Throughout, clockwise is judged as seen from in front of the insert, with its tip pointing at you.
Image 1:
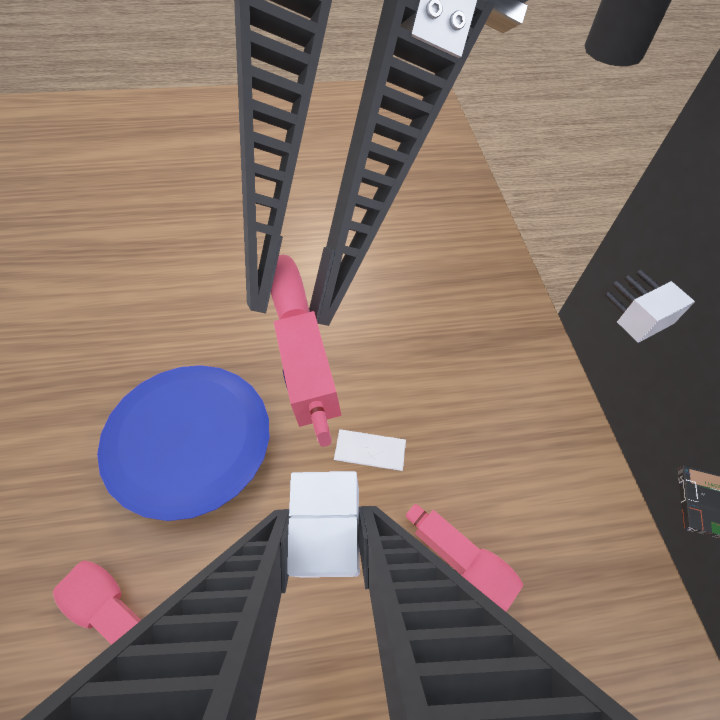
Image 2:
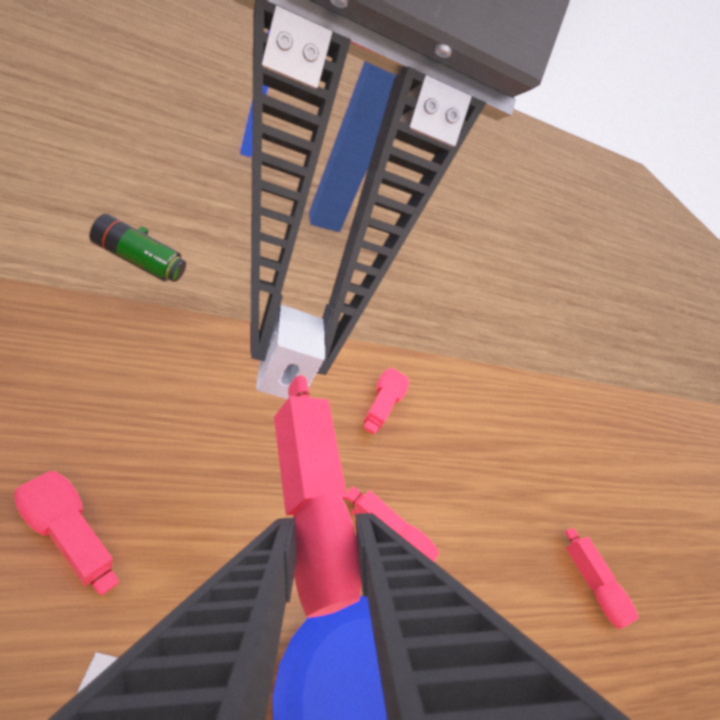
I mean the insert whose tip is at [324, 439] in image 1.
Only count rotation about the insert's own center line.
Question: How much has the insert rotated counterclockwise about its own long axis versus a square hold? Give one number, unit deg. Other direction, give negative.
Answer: 28
